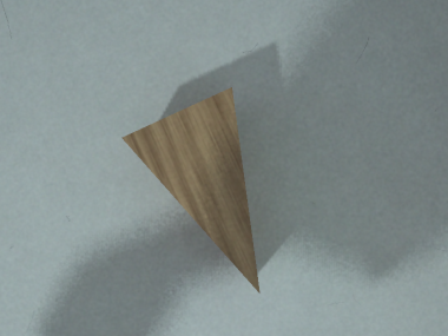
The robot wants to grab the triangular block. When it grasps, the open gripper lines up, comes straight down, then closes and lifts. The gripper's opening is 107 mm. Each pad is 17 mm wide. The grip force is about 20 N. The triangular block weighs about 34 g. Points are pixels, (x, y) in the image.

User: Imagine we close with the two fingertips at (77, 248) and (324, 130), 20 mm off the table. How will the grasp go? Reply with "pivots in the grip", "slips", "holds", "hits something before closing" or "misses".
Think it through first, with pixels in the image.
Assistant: Way in: clear.
The fingers overlap it by 17 mm from their tips.
Width at the pads: 31 mm
Once gripped, the pads press on it about 15° from head-on.
Weight: about 34 g
Center of mass: (208, 174), 4 mm horizontally from the middle of where it's gripped
The pads can hold that.
Answer: holds
